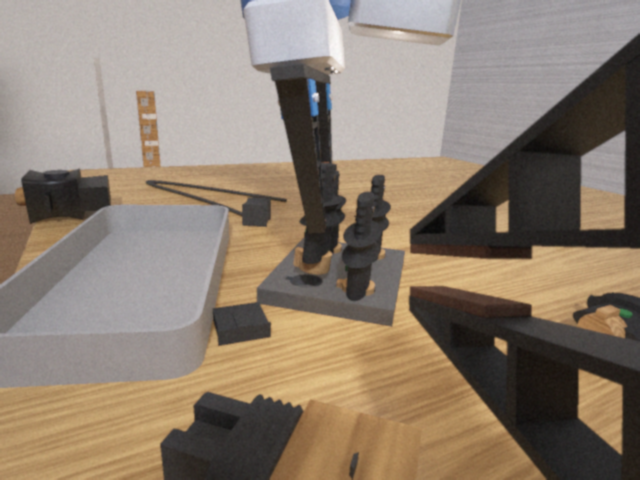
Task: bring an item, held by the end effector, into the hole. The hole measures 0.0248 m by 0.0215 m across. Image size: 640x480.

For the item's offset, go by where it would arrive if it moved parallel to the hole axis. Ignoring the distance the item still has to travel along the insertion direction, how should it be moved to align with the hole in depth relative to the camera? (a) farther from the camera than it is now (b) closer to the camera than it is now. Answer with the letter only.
b

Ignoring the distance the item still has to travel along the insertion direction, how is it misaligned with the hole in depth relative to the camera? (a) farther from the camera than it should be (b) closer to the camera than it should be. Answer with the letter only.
a

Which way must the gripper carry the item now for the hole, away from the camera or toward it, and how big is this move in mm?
Toward the camera, 2.6 mm.

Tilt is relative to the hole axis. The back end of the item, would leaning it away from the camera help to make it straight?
No

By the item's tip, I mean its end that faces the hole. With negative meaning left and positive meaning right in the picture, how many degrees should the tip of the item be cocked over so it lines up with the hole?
5°

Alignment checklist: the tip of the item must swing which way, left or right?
right

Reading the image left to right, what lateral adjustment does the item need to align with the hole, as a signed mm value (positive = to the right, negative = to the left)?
-4.8 mm

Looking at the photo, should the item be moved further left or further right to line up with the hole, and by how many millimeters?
Further left, 4.8 mm

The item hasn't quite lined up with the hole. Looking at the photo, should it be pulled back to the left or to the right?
It should be pulled back to the left.
